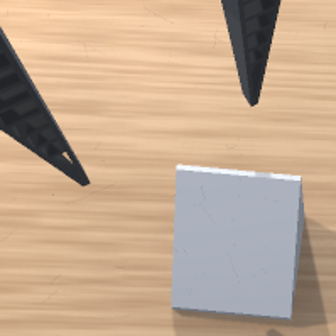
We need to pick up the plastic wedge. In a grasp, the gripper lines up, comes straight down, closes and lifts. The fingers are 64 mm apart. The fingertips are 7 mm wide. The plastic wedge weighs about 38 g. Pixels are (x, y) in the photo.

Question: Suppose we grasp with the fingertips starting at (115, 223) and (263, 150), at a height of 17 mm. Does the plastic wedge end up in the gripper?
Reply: No.
